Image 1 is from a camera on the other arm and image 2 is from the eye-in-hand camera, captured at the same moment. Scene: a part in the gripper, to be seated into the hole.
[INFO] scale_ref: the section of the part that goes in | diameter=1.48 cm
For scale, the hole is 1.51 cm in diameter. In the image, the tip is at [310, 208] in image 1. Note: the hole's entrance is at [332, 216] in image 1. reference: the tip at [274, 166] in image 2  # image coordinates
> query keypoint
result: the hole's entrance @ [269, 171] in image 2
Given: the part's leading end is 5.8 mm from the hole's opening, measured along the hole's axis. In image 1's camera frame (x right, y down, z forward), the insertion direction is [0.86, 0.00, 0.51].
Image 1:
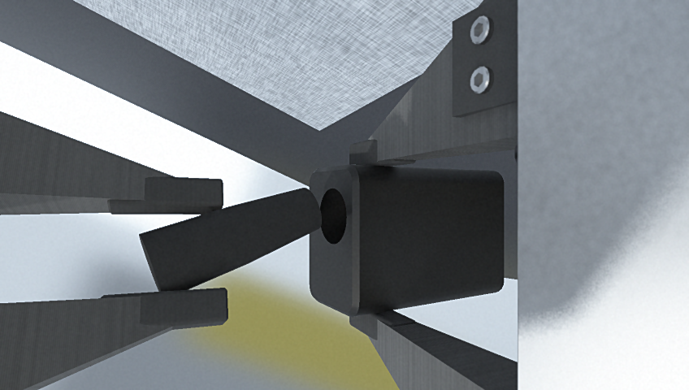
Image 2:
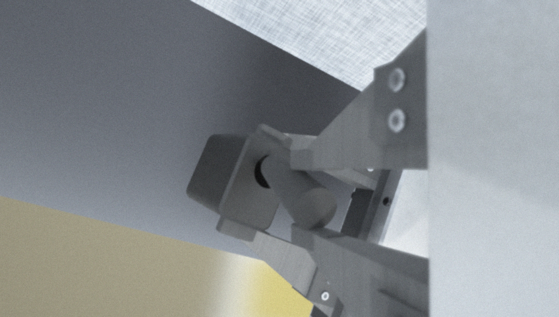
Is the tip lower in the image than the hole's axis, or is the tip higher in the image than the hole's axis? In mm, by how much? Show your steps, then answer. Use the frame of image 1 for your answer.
Tip at [310, 208], hole at [332, 216]
Gap along the axis ≈ 5.8 mm
Pushed straight in, it lands at [329, 208]
Its miss has a component of 8.0 px toward the top of the picture
Scale that way ≈ 3.68 px/mm
Offset = 8.0 / 3.68 = 2.2 mm
Final answer: Higher, 2.2 mm
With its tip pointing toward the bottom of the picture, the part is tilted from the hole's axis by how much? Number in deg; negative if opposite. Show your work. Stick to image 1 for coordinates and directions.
Tip at [310, 208]
30 mm back along its center line: [199, 249]
If it were straight, that would be at [193, 210]
The difference has a component of 39.2 px toward the bottom of the picture
At about 4.32 px/mm, that's 39.2 / 4.32 = 9.1 mm
Its tail end leans asin(9.1 / 30) = 18° that way, so its tip points toward the top of the picture
Final answer: -18
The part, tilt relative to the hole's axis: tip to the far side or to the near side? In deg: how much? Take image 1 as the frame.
Near side, 2°
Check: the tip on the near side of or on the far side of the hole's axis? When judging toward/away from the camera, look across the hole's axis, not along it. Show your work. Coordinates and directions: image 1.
Image 1: tip at [310, 208], hole at [332, 216]
Image 2: tip at [274, 166], hole at [269, 171]
Let g be the gap along the axis, d the offset away from image 1's camera, and s the offset downward in image 1
s ≈ -2.2 mm
In image 1 it looks 5.8 mm out along the axis: 0.88 g + 0.48 d + 0.01 s = 5.8
In image 2 it looks 1.6 mm out along the axis: 0.47 g - 0.87 d - 0.16 s = 1.6
Solving: g = 5.7 mm, d = 1.7 mm
Final answer: Far side
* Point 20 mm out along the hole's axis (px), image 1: [261, 218]
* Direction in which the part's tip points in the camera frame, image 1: [0.83, -0.30, 0.47]
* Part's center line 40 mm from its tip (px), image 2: [314, 208]
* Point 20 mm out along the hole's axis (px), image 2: [292, 176]
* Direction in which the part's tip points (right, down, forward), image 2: [-0.35, -0.32, 0.88]
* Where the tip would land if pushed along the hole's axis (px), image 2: [268, 166]
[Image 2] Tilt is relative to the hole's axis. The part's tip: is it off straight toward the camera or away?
Away, by 5°.
